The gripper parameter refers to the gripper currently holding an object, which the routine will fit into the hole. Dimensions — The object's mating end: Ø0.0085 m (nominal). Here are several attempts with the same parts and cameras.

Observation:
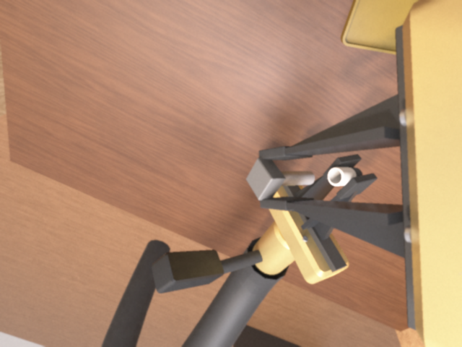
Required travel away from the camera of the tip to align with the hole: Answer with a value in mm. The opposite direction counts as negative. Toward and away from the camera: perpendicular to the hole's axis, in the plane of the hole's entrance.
1.8
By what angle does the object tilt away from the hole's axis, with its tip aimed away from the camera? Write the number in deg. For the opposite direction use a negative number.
1

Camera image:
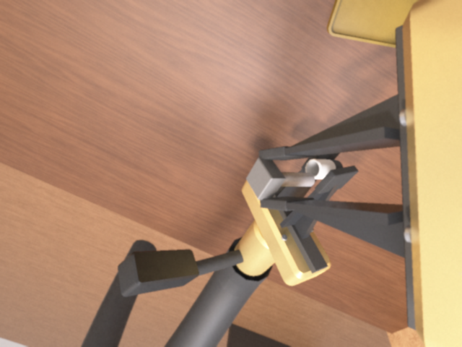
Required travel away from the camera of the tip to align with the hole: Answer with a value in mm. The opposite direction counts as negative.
0.3
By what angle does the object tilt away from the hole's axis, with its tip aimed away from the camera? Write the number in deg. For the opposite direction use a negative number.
0

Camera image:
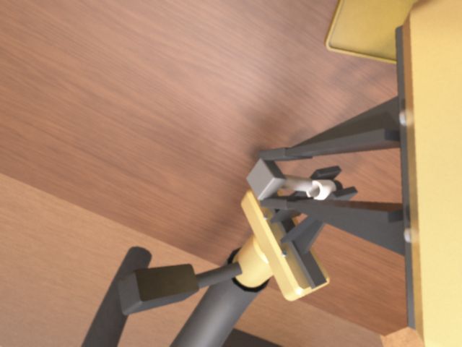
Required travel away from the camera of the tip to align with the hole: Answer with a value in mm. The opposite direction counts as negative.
0.6
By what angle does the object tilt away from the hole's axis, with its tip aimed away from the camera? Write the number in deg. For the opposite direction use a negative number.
2

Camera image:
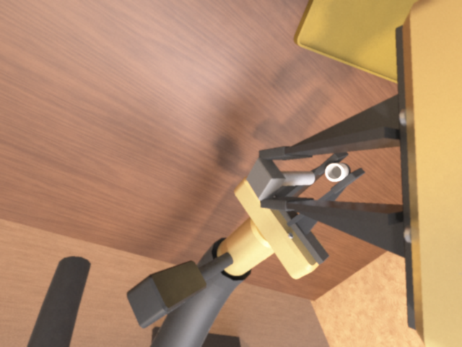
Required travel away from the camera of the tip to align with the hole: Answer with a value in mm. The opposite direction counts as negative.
-6.9
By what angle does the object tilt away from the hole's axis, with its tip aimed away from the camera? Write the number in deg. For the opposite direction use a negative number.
-20

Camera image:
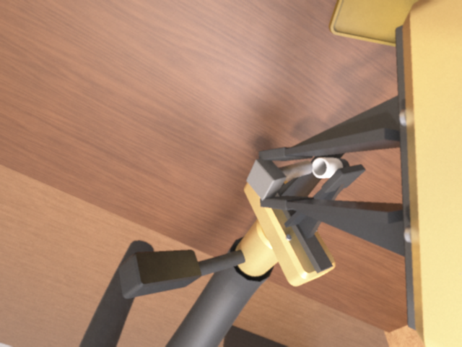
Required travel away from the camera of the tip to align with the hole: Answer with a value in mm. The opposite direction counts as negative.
-4.9
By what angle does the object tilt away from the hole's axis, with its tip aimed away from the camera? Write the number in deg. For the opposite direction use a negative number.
1

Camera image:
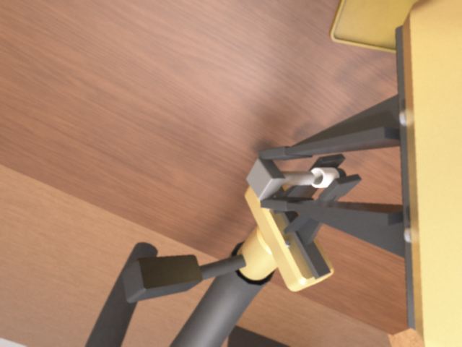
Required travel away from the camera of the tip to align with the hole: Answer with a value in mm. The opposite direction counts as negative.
0.0
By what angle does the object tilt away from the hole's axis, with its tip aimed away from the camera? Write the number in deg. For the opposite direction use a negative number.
0

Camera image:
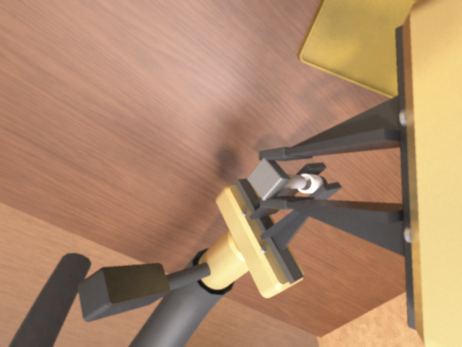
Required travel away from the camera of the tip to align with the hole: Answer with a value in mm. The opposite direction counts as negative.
-0.2
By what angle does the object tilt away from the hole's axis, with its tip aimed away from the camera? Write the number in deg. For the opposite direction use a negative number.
0

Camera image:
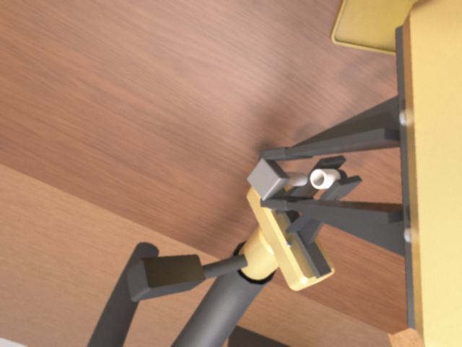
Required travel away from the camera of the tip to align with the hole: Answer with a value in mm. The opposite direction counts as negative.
-4.5
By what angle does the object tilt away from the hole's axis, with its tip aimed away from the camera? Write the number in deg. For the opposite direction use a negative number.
12
